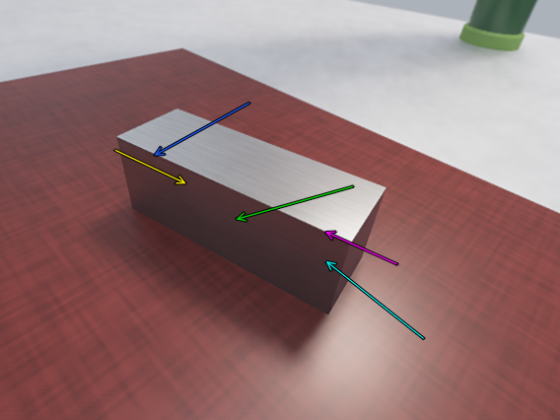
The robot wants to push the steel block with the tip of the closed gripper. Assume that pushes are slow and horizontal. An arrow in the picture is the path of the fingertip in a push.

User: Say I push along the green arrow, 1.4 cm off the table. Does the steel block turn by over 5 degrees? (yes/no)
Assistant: yes
